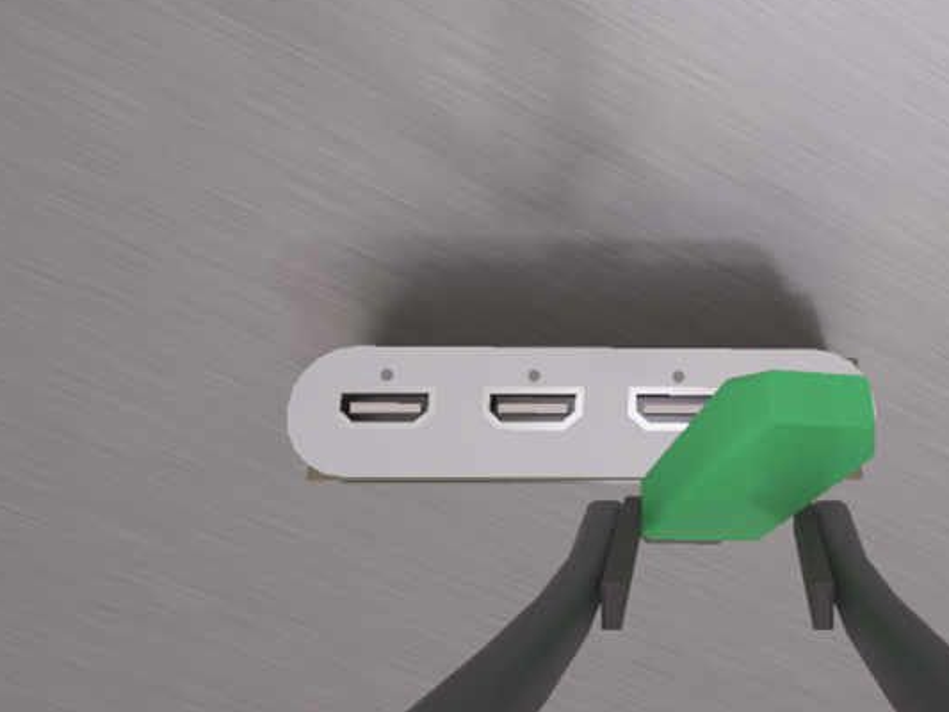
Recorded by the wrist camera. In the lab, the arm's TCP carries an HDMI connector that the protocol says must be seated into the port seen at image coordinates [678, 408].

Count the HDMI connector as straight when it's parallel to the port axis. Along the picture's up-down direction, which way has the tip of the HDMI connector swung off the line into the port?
Downward
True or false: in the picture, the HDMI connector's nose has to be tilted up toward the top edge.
True
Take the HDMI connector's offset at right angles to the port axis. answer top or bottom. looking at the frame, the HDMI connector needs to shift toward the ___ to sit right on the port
top
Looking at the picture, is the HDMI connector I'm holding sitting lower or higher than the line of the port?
lower
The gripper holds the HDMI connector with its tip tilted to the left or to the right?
The tip is tilted to the left.
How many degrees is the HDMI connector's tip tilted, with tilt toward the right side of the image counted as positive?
-14°
